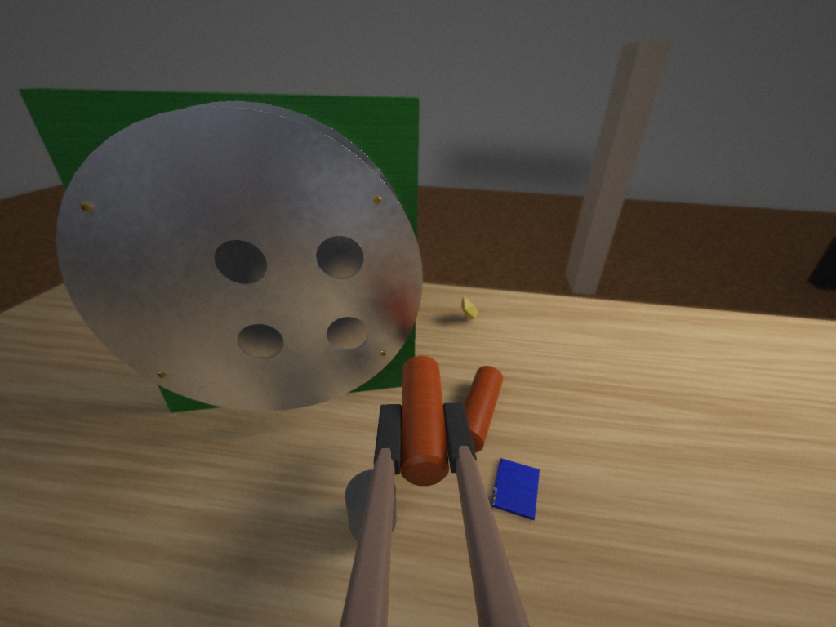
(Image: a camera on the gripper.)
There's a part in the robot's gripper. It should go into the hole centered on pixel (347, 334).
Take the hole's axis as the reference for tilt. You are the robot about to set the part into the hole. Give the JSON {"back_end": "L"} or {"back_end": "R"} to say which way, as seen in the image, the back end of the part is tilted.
{"back_end": "L"}
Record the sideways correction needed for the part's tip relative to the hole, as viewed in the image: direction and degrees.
Left, 9°
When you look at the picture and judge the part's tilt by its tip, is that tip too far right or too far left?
The tip is too far right.
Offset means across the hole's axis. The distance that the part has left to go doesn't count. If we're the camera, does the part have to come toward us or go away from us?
toward us
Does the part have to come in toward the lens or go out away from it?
in
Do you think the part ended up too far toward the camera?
No
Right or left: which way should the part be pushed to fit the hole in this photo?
It should be pushed to the left.
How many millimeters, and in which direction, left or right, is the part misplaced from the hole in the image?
37.3 mm, right
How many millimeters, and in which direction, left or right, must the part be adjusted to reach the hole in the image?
37.3 mm, left
